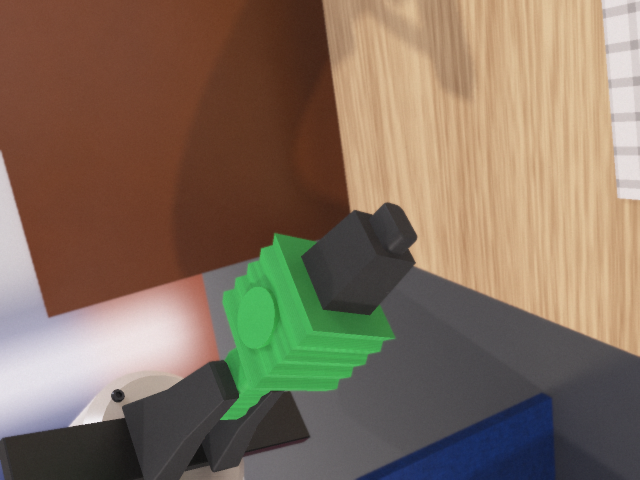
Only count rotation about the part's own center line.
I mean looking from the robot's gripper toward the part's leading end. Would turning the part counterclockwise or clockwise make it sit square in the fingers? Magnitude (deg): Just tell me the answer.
8.1° clockwise

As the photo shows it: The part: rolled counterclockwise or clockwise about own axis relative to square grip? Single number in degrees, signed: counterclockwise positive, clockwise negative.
-8.1

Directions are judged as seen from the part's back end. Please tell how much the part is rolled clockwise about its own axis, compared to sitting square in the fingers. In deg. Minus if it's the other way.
-8.1

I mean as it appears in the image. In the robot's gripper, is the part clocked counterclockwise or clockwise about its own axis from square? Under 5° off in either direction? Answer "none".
clockwise
